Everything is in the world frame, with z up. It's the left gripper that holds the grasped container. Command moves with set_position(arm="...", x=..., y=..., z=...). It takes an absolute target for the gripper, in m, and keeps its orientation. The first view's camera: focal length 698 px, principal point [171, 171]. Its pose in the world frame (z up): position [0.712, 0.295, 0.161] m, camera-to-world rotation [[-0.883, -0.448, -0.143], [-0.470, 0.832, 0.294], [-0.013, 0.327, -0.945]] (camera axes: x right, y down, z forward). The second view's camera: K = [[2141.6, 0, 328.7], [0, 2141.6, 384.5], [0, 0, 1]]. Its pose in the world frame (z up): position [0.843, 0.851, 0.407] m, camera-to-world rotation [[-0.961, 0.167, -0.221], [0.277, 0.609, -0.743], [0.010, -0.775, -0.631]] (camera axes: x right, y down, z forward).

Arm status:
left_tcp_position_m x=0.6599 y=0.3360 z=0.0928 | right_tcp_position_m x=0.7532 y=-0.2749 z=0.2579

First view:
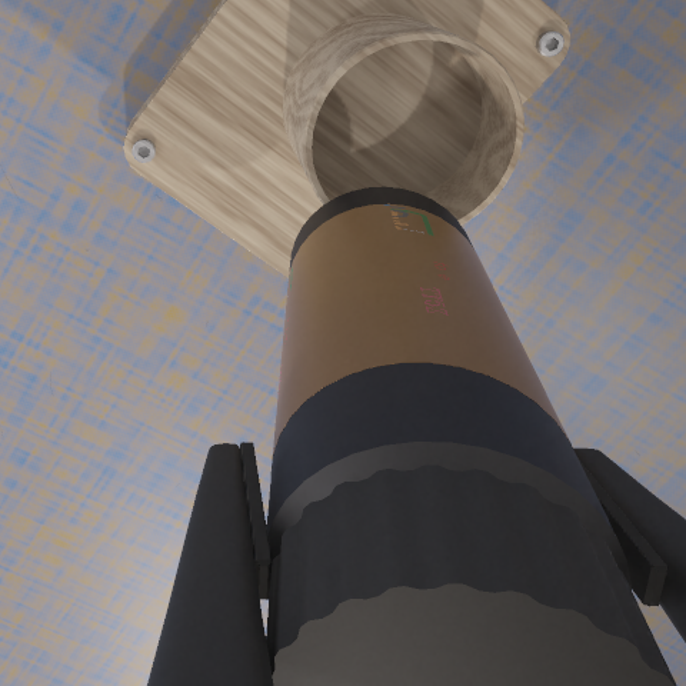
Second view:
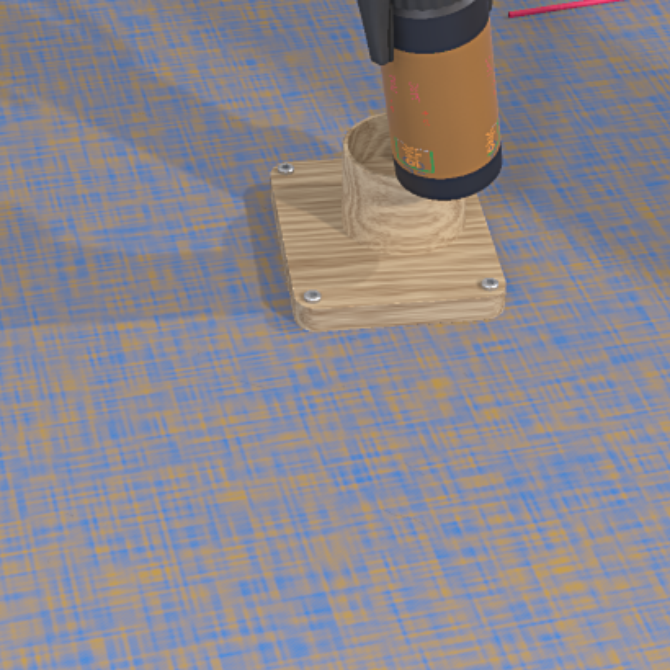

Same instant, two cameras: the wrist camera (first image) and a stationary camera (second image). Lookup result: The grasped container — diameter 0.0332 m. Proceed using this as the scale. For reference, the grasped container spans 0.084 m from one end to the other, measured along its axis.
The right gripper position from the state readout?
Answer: x=0.7532 y=-0.2749 z=0.2579

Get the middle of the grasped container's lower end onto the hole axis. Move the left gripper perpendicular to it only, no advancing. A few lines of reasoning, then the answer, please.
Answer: Now at x=0.6599 y=0.3360 z=0.0928
Move by x=0.0064 y=-0.0230 z=0.0000
x: 0.6599 + 0.0064 = 0.6663
y: 0.3360 - 0.0230 = 0.3130
z: 0.0928 + 0.0000 = 0.0928
Answer: set_position(arm="left", x=0.6663, y=0.3130, z=0.0928)
